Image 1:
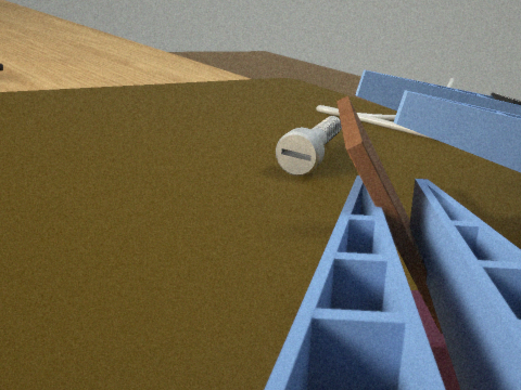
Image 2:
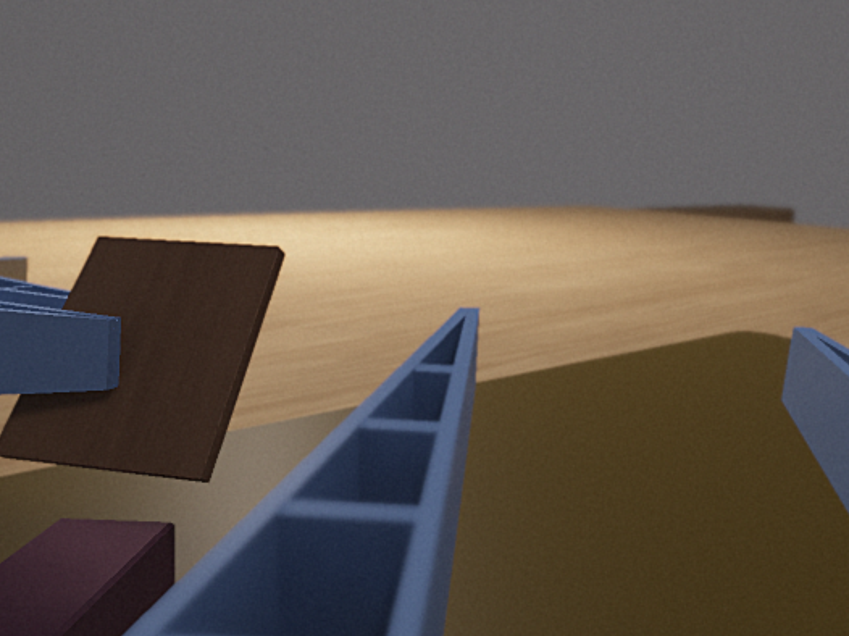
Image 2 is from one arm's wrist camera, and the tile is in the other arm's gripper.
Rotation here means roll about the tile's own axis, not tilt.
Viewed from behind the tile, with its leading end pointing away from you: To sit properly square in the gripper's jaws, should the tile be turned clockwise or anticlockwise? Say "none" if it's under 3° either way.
clockwise
